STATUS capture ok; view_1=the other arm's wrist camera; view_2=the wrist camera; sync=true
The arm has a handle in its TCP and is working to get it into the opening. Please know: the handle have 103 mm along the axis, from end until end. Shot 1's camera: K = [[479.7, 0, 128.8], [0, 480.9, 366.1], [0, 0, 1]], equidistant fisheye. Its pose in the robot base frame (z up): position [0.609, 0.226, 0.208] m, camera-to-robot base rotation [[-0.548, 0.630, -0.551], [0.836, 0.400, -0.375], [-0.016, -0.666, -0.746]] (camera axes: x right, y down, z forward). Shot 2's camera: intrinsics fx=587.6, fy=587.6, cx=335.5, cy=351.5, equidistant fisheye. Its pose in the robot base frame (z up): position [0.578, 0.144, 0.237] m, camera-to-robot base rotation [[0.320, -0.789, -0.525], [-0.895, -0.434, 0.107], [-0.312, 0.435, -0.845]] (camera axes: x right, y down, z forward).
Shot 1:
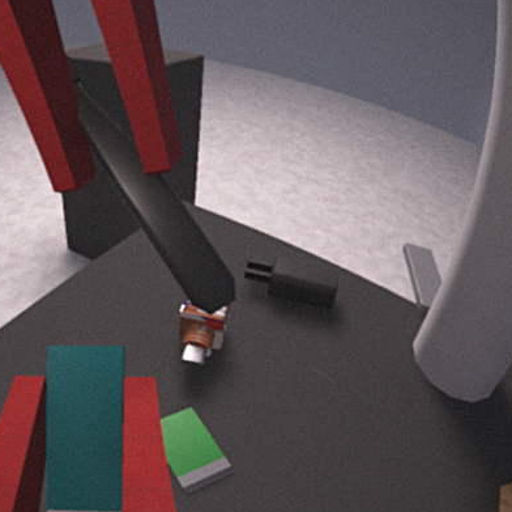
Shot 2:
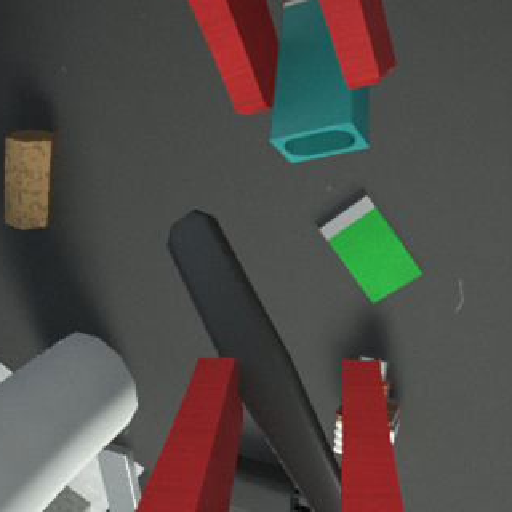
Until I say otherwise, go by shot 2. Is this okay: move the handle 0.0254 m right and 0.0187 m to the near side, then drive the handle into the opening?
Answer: No. Tilt the handle's tail end 27.4 degrees left and 16.8 degrees to the far side, pivoting on its leading end. Turn it 9.5 degrees counterclockwise, as seen from its tail end. Then make that move, and push it straight in.

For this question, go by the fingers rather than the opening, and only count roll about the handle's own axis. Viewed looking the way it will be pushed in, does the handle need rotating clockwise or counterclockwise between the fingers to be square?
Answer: clockwise
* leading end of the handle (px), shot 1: [223, 306]
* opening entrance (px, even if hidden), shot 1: [87, 348]
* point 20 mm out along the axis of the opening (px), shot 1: [89, 263]
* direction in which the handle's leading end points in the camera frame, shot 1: [0.52, 0.85, -0.11]
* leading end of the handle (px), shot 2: [185, 220]
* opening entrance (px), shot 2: [319, 143]
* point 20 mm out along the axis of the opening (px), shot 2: [315, 238]
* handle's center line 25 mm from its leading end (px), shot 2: [231, 312]
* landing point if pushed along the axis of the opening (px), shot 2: [190, 177]
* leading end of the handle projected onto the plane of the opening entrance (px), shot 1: [224, 350]
